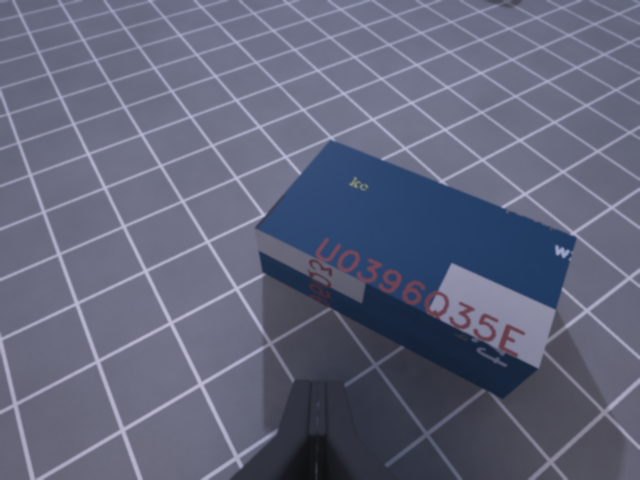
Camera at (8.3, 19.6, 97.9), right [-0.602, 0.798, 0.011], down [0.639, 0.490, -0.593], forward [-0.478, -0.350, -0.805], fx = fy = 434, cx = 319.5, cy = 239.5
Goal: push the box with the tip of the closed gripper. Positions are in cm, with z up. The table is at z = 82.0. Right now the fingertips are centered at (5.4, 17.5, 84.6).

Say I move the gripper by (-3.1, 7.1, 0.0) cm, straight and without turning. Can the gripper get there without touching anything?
Yes.
